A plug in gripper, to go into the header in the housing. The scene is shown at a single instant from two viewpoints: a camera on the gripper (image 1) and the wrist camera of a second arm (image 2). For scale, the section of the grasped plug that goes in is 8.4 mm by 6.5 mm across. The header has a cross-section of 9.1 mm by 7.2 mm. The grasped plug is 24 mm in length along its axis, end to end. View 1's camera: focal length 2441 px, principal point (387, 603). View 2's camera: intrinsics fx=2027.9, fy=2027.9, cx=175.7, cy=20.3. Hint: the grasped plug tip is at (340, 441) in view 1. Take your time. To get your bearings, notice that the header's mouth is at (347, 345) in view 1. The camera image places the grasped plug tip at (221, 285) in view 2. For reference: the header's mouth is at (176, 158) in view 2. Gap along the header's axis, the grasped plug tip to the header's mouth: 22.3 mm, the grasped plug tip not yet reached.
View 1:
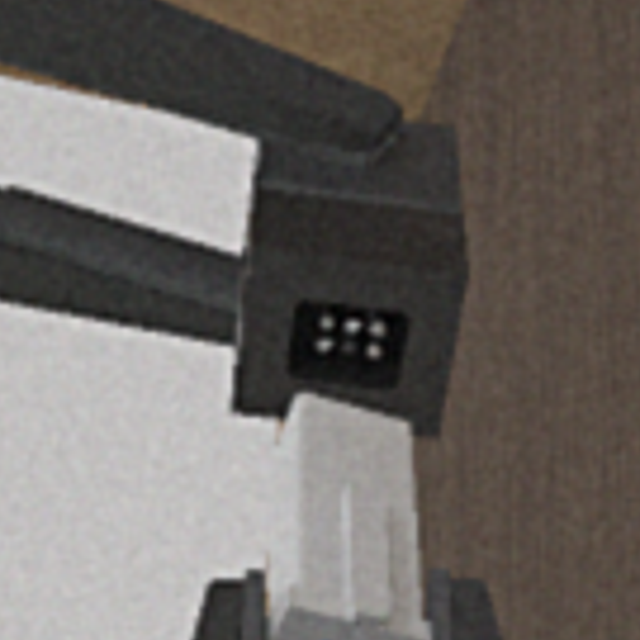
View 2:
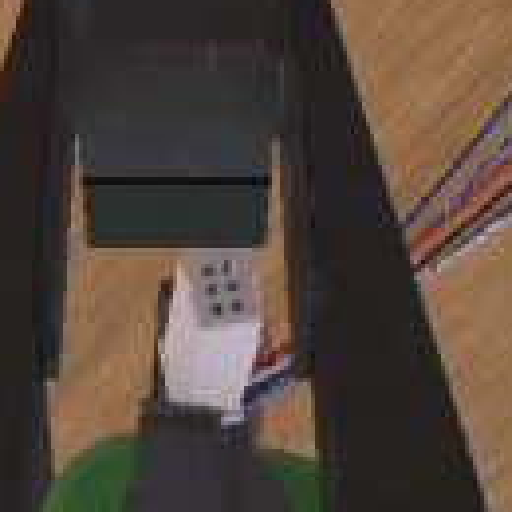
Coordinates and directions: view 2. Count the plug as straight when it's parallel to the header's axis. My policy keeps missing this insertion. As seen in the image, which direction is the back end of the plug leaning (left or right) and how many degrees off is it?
Left, 4 degrees
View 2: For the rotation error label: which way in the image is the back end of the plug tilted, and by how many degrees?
Left, 4°
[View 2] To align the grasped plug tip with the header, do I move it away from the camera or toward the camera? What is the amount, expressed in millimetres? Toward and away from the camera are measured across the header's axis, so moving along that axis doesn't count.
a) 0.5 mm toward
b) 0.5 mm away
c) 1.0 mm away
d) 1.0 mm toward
c
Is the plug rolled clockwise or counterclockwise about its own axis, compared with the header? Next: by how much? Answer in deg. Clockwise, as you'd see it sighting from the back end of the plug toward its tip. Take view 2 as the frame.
12° clockwise
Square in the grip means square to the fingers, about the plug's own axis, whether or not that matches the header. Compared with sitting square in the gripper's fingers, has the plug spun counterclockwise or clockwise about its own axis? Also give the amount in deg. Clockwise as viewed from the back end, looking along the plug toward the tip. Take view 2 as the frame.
20° clockwise
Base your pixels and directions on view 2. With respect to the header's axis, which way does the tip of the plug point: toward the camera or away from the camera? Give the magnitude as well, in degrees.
1° toward
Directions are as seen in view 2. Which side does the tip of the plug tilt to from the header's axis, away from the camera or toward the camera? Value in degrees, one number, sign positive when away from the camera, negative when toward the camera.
-1
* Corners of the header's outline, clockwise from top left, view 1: (295, 297), (411, 312), (397, 392), (284, 378)
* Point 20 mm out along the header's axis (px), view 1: (347, 478)
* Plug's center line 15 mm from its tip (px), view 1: (343, 574)
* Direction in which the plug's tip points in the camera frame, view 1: [-0.03, -0.63, 0.78]
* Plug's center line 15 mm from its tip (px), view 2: (207, 347)
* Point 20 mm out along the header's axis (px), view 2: (176, 264)
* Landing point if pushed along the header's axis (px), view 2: (226, 169)
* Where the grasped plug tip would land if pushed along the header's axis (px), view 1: (341, 295)
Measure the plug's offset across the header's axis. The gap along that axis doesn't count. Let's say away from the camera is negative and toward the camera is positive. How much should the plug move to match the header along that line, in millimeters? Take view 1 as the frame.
-4.4 mm
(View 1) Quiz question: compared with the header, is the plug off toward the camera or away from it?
Toward it
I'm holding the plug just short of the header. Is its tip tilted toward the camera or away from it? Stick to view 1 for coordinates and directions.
Toward the camera.
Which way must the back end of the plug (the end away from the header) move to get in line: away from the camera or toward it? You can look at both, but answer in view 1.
Toward it
